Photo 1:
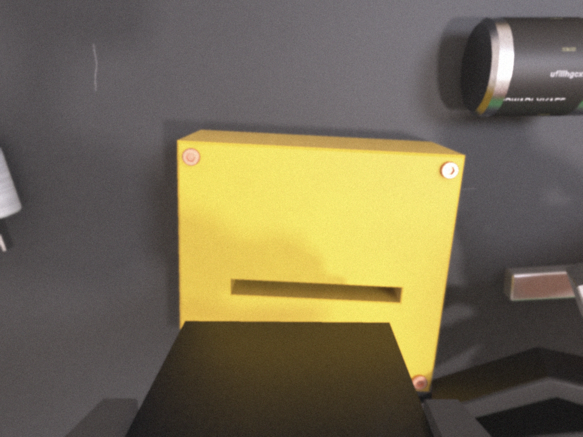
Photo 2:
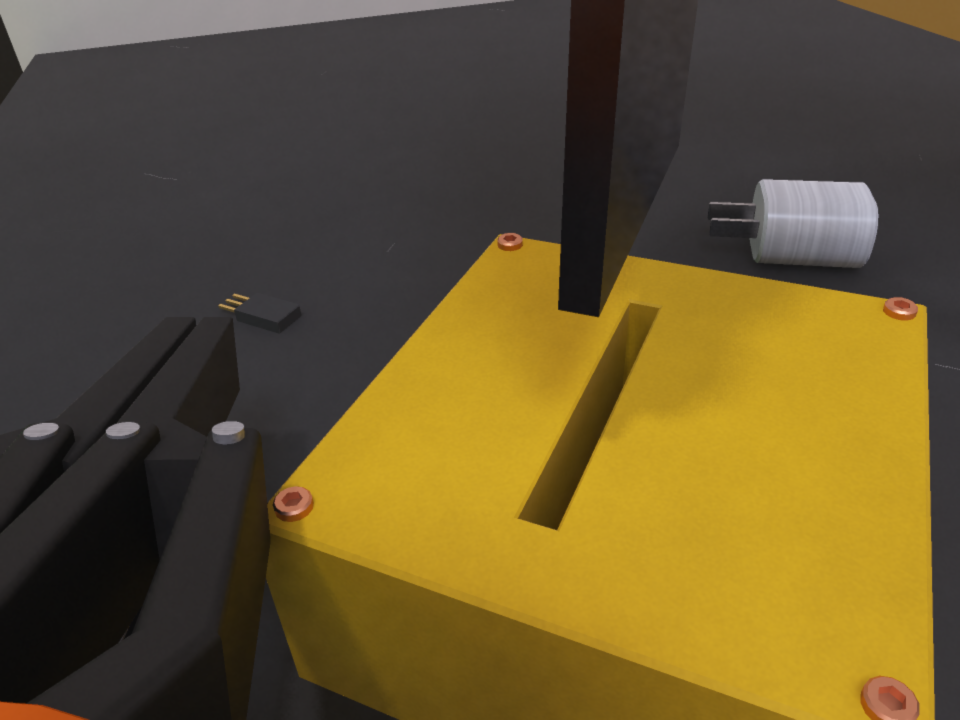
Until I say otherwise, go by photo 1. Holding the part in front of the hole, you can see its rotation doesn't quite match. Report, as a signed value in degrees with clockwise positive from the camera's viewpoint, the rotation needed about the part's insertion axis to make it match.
+3 degrees

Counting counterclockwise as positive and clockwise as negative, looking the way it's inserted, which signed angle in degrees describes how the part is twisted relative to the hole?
3°

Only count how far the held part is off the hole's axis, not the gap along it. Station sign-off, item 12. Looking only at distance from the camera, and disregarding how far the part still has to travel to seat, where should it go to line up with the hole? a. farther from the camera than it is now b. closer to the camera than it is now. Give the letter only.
a

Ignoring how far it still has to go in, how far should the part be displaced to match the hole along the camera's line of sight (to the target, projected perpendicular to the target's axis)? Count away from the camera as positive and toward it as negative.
+1.2 mm

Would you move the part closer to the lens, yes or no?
No

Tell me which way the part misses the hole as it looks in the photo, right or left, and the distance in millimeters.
Left, 10.9 millimeters
